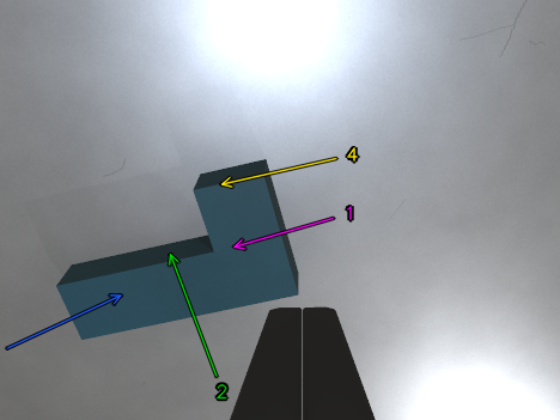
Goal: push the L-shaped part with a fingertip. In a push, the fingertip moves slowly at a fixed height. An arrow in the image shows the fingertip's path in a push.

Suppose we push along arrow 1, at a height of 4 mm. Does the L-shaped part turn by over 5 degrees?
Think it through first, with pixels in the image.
The push goes from (333, 218) to (234, 246).
In the image, it goes mostly left.
The center of mass is at (194, 263). Projected to the push's height, it's at (196, 258).
The push's line passes through the center of mass.
Pushing left, through the center of mass, slides it with almost no turn.
Answer: No.
